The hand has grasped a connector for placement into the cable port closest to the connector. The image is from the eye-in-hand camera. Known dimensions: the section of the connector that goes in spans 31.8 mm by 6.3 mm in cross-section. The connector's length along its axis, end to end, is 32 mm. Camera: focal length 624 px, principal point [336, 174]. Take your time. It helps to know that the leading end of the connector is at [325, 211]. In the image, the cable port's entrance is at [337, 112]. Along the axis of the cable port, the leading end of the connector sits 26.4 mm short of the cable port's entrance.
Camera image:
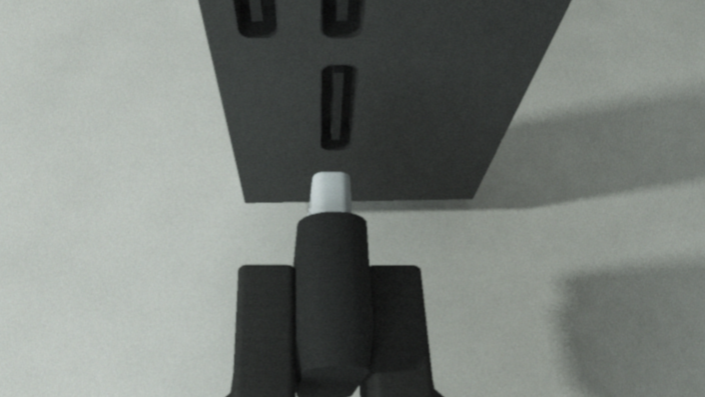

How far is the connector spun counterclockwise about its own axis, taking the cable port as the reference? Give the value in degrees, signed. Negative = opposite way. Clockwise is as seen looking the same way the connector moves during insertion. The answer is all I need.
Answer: -4

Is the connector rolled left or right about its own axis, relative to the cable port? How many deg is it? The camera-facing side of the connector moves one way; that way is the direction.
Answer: 4° right

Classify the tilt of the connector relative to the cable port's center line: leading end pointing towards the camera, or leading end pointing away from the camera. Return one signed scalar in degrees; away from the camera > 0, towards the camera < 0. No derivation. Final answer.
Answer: 0

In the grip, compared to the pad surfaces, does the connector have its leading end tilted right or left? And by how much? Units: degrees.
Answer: 0°

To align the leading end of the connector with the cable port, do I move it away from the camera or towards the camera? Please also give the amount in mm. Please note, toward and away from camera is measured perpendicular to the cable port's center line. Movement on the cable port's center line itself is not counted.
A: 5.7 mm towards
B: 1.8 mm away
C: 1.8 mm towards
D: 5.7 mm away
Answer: D

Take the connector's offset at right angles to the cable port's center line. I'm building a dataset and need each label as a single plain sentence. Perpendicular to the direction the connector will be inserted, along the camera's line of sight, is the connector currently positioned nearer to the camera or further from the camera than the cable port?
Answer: It is positioned nearer to the camera.
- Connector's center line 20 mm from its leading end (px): [327, 315]
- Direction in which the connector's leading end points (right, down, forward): [-0.03, -0.88, 0.48]
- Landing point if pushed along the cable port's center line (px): [321, 97]
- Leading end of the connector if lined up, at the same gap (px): [341, 223]
